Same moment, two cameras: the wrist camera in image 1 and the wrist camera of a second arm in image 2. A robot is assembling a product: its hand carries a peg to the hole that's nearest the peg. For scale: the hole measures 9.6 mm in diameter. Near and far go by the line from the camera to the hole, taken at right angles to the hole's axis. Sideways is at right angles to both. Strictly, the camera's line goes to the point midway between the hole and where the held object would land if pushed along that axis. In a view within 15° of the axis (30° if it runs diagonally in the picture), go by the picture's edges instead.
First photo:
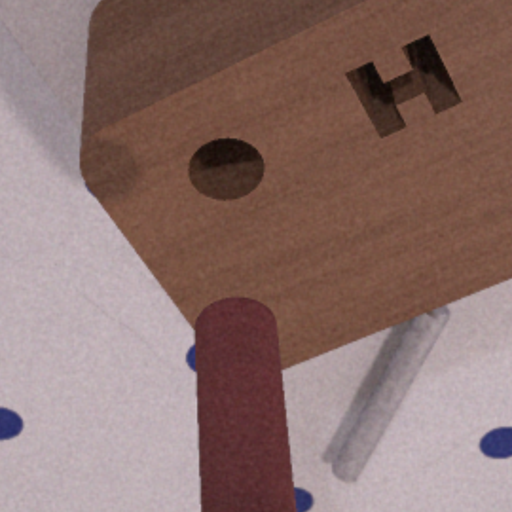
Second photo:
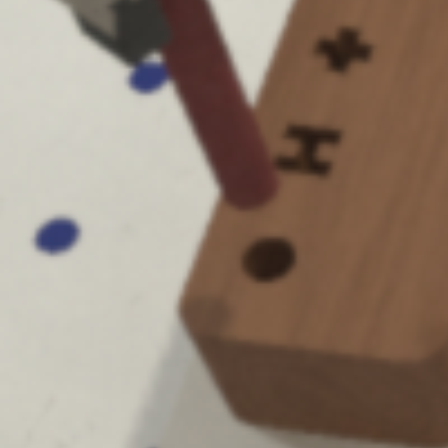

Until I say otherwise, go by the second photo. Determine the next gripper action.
Move the peg 1.8 mm left and 3.5 mm to the far side. Then push it straight in.
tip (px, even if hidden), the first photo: (235, 321)
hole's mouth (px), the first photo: (226, 169)
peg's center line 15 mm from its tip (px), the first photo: (241, 416)
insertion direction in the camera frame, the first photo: [0.00, -0.65, 0.76]
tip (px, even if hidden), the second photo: (251, 190)
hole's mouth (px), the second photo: (268, 259)
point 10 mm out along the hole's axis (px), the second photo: (255, 227)
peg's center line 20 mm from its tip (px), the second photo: (220, 114)
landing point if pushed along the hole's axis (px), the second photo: (285, 270)
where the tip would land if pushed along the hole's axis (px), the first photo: (226, 195)
